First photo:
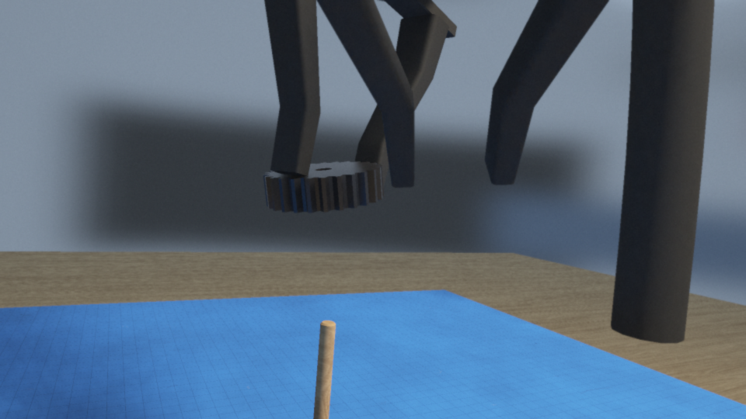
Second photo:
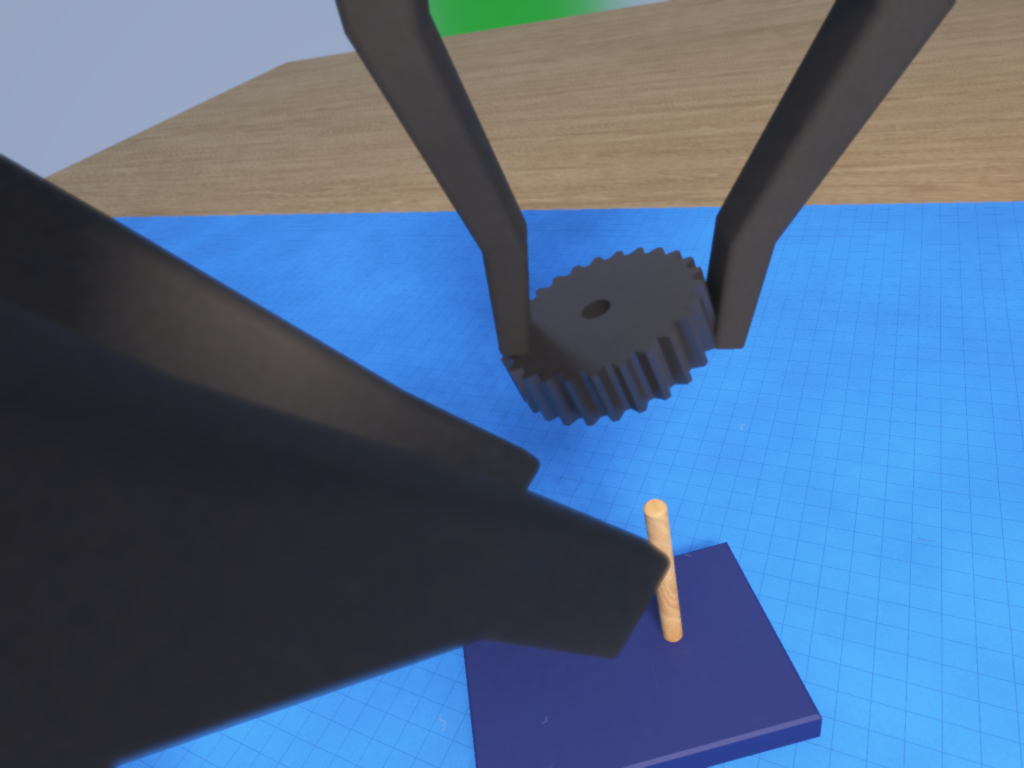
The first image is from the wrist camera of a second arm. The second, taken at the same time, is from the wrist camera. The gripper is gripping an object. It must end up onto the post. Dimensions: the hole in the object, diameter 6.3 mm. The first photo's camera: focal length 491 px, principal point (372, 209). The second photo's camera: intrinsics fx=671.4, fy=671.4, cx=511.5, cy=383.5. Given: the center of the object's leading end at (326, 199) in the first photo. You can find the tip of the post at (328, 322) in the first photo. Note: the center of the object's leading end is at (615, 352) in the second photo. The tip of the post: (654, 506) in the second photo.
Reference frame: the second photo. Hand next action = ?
Swing the object's back end 12° to the right, pivoting on its leading end. Shift the object 3.7 mm to the right and 2.3 mm toward the viewer. Then push it straight on.
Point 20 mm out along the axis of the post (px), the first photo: (332, 270)
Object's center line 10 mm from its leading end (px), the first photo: (323, 173)
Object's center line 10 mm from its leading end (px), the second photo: (598, 315)
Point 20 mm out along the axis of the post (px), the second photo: (646, 448)
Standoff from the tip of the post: 46.8 mm
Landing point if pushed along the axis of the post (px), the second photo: (638, 500)
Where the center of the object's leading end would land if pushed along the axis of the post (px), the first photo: (317, 322)

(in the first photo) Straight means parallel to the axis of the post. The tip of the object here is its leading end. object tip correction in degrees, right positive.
-9

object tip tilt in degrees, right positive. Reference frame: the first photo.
9
